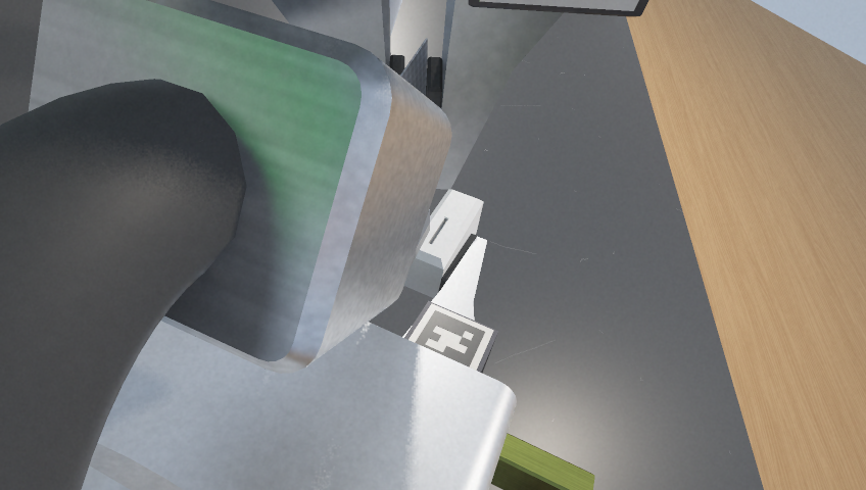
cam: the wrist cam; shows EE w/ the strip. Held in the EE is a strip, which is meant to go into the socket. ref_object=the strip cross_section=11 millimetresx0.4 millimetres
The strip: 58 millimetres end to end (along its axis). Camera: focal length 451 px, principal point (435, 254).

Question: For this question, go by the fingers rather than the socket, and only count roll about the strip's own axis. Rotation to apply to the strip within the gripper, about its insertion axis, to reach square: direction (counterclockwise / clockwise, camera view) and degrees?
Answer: counterclockwise, 25°
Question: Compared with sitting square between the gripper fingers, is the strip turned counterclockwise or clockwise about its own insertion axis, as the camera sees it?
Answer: Clockwise
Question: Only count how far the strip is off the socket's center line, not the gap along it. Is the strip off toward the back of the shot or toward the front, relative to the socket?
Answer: Toward the front
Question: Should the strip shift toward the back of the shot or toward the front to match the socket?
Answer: Toward the back
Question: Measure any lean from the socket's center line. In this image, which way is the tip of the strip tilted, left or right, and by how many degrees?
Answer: Right, 4 degrees
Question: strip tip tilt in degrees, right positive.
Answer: 4
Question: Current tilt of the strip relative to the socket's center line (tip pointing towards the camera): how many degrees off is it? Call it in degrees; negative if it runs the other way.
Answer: -16
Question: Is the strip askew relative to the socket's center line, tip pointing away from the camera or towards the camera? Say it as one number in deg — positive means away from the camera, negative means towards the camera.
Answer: 16
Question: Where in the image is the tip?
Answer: (420, 246)
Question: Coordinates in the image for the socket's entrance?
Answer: (438, 230)
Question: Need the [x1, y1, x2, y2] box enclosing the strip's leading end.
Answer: [410, 229, 430, 264]
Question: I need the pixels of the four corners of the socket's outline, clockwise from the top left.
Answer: (444, 217), (447, 218), (431, 243), (428, 242)
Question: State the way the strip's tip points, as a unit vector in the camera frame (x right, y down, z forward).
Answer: [-0.01, 0.44, 0.90]
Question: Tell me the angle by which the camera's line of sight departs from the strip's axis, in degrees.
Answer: 27°
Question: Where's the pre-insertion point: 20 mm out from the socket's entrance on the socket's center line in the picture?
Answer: (446, 175)
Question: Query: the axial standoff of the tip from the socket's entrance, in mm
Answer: 5.9 mm
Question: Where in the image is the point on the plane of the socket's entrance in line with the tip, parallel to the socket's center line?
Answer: (418, 261)
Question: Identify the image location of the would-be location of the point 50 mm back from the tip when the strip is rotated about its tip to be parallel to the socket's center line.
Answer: (440, 55)
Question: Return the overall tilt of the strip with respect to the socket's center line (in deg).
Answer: 16°
